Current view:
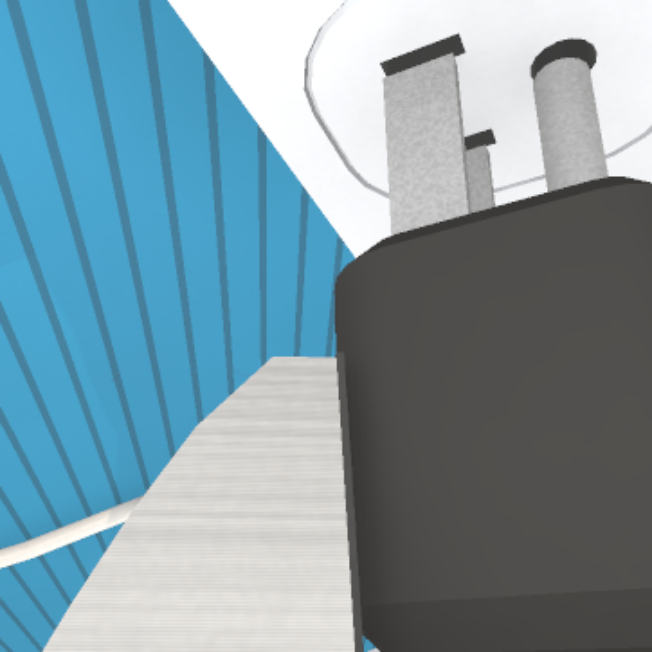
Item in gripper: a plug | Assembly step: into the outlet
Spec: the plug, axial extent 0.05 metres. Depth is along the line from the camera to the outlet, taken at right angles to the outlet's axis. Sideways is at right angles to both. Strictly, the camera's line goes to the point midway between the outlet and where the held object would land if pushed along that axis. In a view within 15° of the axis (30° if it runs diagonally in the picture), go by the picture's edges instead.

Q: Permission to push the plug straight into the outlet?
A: Yes. It's lined up and straight, so slide it straight in.
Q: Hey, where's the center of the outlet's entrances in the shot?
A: (496, 87)
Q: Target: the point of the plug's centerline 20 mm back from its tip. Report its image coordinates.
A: (515, 285)
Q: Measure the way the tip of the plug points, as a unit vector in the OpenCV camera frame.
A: [0.01, -0.94, 0.35]
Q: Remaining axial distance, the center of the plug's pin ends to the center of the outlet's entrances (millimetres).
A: 0.9 mm
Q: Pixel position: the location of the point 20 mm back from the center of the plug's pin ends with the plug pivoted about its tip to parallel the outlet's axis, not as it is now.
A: (515, 285)
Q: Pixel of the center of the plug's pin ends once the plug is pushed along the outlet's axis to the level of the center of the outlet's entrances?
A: (492, 89)
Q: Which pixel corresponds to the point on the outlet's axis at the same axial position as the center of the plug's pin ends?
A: (497, 95)
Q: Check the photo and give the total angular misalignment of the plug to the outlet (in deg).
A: 0
